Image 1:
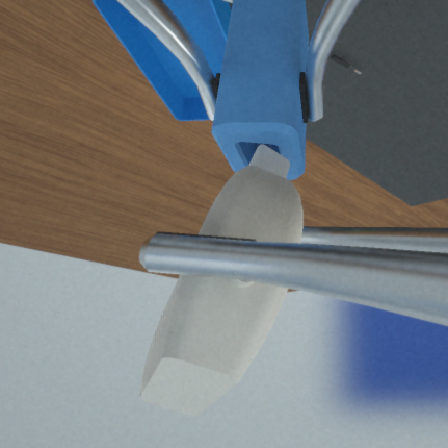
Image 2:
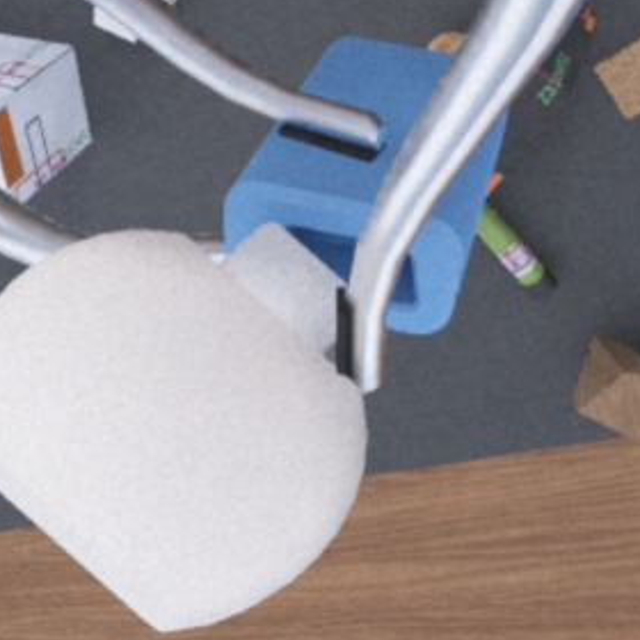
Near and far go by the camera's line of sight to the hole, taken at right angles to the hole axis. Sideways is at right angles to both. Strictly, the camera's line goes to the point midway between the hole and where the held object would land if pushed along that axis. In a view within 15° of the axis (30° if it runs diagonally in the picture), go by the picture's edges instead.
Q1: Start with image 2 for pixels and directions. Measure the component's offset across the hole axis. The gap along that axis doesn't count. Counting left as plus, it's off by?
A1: 4.2 mm
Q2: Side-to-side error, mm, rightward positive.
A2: -4.2 mm
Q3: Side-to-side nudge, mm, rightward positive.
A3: 4.2 mm
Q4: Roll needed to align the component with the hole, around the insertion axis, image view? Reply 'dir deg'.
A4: ccw 24
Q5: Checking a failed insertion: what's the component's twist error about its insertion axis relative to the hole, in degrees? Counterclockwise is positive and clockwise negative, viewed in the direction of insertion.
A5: -24°
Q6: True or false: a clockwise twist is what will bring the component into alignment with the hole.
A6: False
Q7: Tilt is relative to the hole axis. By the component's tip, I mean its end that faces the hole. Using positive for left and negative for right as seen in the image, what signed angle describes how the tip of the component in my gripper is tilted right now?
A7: -15°
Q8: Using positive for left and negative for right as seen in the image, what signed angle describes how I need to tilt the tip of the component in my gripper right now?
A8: 15°
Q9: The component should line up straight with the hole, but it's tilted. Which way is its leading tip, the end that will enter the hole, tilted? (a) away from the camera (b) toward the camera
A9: b
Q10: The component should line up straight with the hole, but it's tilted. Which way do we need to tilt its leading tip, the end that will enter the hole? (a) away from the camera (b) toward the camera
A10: a
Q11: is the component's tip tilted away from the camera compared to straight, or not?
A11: no
